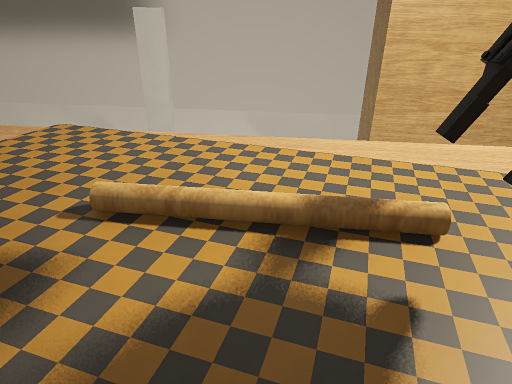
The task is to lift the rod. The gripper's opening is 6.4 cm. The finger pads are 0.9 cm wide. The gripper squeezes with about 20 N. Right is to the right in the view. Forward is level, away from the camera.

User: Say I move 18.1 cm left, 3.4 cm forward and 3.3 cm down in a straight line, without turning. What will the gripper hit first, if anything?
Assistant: Nothing
